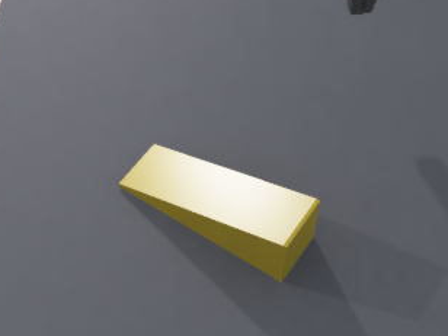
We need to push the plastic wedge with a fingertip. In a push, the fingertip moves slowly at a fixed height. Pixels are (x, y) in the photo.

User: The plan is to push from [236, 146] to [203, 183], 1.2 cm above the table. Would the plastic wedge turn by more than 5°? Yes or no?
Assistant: Yes
